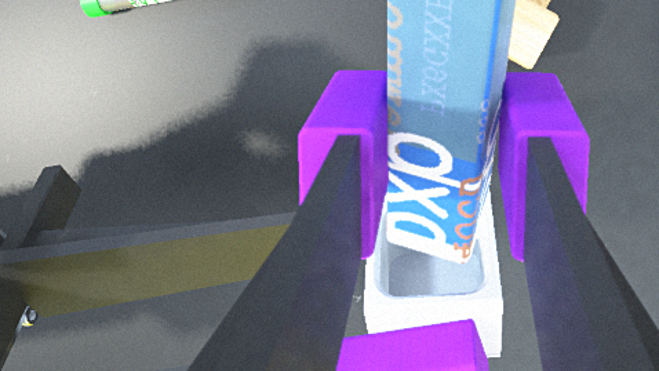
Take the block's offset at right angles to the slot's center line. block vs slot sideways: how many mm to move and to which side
1.8 mm, left

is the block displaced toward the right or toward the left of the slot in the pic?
toward the right

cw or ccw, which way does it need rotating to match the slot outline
ccw

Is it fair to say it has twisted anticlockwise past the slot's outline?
No

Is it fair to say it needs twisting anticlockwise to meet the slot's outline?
Yes

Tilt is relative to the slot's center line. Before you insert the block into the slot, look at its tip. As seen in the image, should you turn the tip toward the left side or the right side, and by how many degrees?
The right side, 4.9 degrees

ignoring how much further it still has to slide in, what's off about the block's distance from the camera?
it's too close

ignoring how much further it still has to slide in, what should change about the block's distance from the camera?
make it farther

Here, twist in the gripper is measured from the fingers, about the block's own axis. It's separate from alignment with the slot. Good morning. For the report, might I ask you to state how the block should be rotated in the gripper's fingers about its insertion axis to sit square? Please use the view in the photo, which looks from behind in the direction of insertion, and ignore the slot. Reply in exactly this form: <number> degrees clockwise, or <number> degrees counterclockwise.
16.2 degrees counterclockwise

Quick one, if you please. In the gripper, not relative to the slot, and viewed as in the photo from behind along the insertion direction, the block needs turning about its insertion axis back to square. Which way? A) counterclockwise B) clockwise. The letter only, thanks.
A
